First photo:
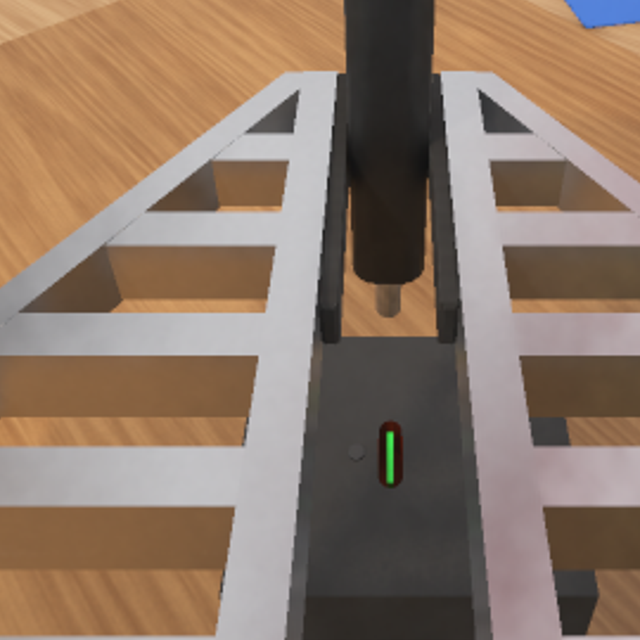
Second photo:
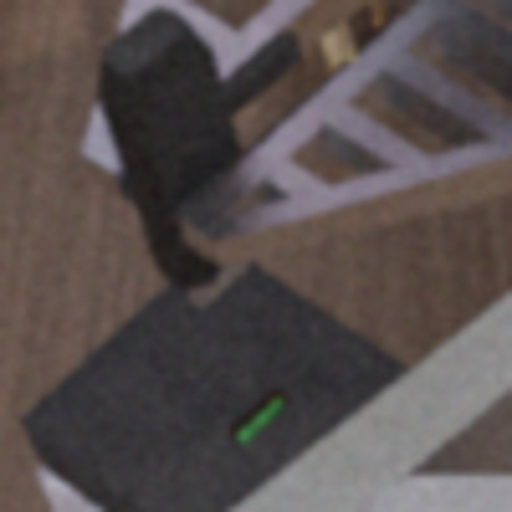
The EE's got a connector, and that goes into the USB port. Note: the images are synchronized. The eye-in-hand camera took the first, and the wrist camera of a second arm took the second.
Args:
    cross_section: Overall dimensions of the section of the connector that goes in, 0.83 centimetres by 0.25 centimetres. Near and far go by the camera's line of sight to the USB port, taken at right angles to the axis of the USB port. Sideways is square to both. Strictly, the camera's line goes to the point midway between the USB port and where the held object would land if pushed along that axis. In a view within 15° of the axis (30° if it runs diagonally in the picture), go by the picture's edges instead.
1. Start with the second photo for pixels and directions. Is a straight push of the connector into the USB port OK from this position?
Yes. It's lined up and straight, so push it straight in.
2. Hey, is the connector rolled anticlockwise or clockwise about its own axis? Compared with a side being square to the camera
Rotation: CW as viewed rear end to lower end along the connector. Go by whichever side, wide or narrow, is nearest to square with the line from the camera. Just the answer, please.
Anticlockwise
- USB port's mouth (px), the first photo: [390, 453]
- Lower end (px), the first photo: [388, 286]
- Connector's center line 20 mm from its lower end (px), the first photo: [388, 137]
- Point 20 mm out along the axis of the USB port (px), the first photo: [390, 357]
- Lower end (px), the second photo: [220, 280]
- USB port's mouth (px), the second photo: [259, 416]
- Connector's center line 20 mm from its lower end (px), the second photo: [190, 182]
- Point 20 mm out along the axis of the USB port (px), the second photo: [235, 333]
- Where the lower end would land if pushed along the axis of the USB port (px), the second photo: [260, 417]
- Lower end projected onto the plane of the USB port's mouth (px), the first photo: [388, 453]
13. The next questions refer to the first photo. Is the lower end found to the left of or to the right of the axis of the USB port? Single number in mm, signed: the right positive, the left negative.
-0.2
